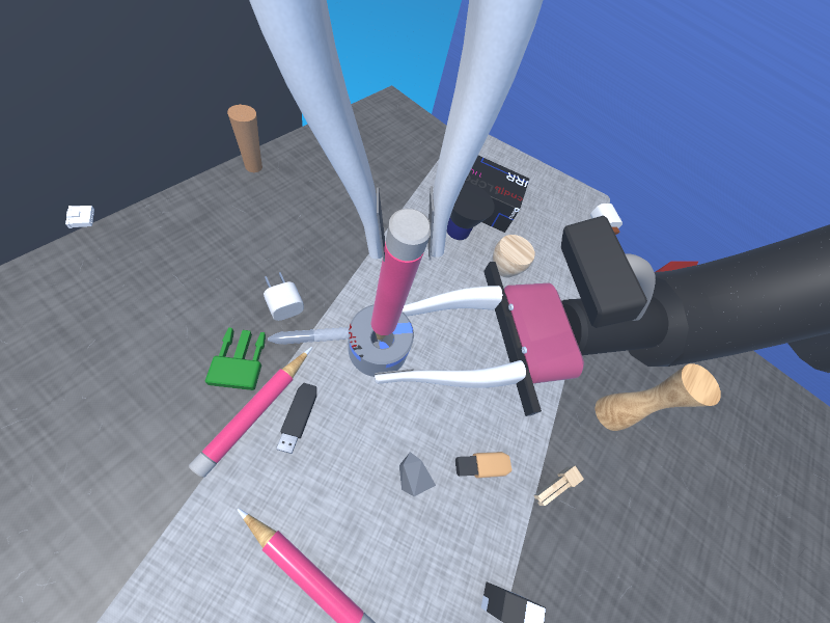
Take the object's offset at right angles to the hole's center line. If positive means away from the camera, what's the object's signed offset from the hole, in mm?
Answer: -3 mm

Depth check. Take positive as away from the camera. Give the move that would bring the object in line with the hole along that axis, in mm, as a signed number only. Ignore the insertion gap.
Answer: +3

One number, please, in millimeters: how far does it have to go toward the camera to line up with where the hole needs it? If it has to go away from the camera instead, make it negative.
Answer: -3 mm

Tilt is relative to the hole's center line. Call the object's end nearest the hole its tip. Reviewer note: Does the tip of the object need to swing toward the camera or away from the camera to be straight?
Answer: The tip needs to swing 3.7° toward the camera.

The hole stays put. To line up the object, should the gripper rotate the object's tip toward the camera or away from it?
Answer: Rotate the tip 3.7° toward the camera.

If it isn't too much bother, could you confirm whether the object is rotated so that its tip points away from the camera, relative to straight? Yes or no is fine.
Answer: Yes

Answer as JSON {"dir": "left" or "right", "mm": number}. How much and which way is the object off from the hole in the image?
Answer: {"dir": "left", "mm": 2}
